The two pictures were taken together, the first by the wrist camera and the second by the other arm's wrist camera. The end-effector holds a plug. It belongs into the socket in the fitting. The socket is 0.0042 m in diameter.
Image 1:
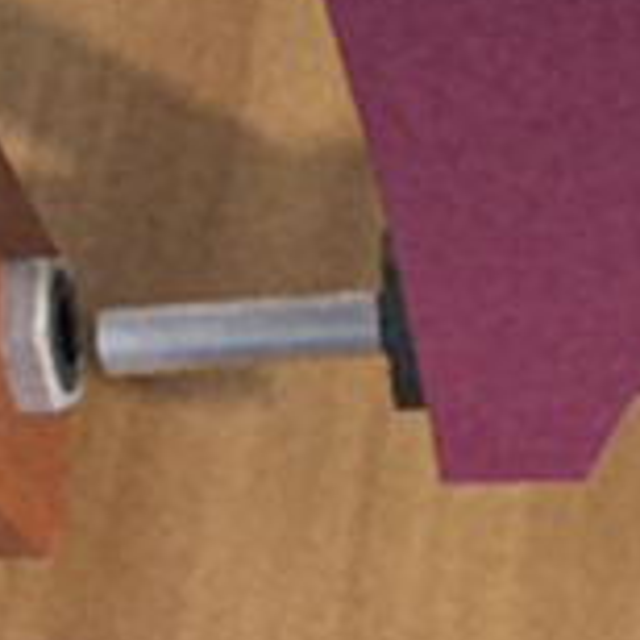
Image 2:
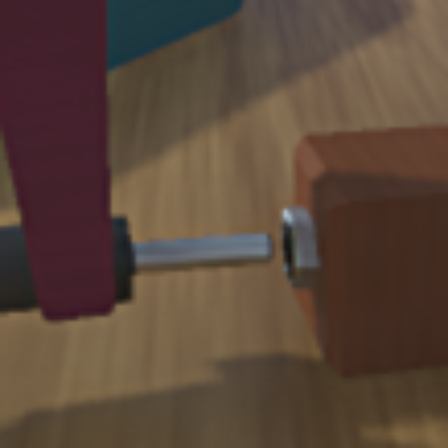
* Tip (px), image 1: (97,343)

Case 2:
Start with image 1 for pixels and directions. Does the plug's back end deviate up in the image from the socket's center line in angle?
Yes

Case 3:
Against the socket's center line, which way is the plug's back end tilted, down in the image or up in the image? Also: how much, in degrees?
2° up
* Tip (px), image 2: (271,248)
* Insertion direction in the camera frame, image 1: [-1.00, 0.03, 0.02]
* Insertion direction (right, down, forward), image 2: [0.98, -0.13, 0.13]

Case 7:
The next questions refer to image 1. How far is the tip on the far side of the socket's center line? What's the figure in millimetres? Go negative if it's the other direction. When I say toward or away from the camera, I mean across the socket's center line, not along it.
0

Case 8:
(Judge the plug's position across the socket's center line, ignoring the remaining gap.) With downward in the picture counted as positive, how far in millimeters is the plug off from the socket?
+1 mm
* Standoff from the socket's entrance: 2 mm
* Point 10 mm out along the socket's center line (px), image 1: (227,327)
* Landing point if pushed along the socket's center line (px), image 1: (64,344)
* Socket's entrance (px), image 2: (288,249)
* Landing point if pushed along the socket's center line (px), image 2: (286,247)
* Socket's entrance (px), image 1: (65,332)
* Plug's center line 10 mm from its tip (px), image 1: (258,331)
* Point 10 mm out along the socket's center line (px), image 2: (209,258)
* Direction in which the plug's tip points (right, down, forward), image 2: [0.98, -0.10, 0.17]
